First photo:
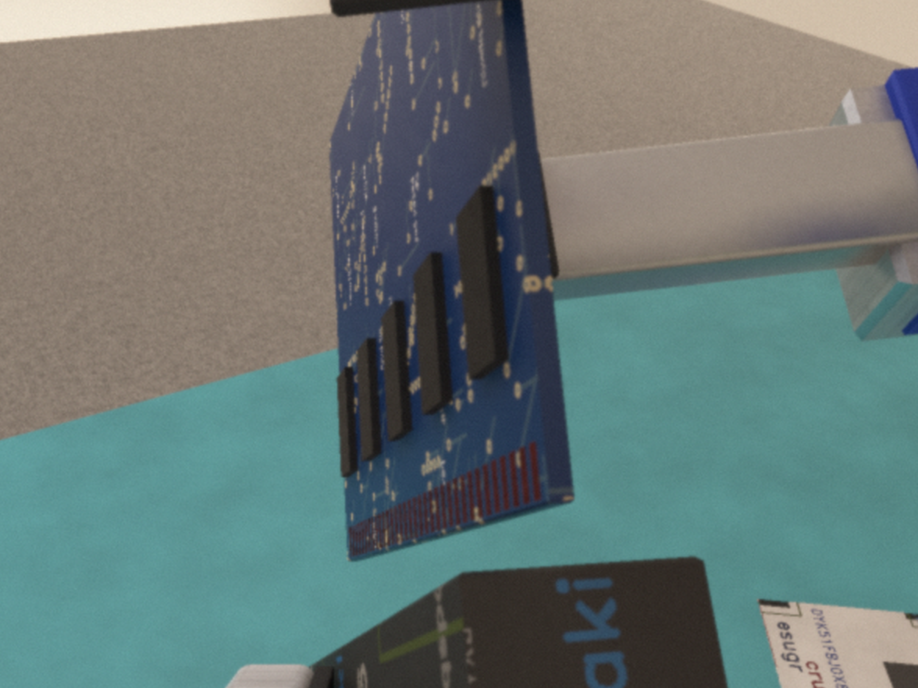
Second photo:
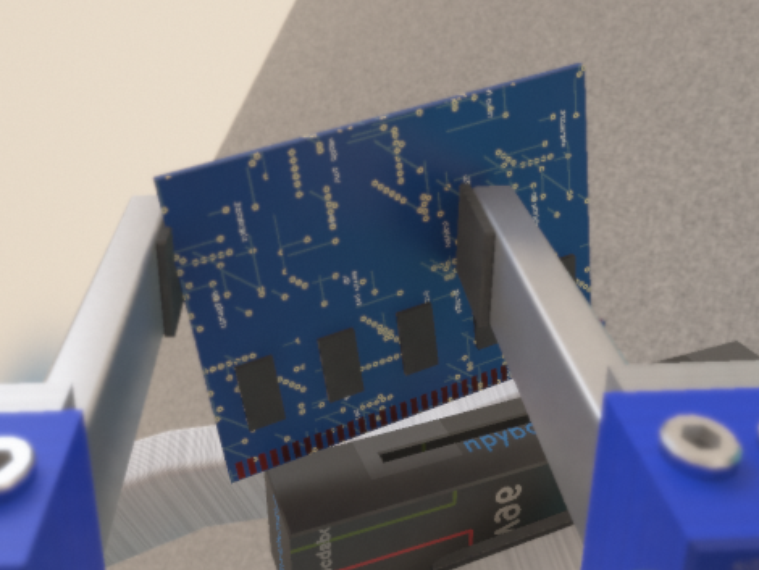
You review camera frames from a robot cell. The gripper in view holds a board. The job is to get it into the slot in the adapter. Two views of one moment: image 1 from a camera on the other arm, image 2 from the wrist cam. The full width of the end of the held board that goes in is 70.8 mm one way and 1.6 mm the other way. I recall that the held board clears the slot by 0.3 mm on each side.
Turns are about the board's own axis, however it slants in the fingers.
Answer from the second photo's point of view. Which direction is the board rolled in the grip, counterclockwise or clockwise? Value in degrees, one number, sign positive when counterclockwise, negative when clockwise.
17

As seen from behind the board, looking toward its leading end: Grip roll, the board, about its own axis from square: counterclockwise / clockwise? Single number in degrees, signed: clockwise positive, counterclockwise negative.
-17

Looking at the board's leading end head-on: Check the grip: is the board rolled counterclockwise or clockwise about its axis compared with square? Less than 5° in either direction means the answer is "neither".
clockwise

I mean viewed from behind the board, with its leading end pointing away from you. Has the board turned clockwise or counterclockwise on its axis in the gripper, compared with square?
counterclockwise
